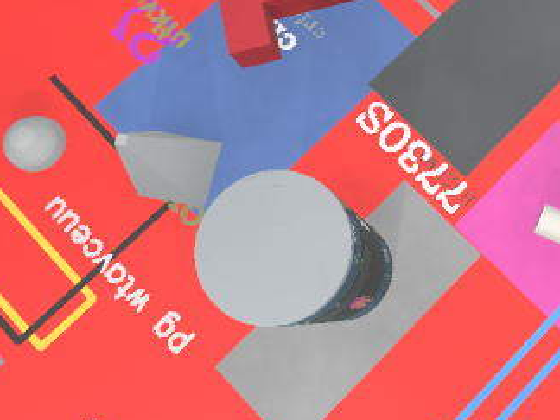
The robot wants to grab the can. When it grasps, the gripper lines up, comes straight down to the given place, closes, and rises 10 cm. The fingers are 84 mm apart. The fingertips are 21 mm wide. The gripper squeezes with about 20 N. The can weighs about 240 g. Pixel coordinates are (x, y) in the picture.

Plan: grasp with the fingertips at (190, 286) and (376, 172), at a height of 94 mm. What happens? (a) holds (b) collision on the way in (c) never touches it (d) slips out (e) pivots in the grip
a
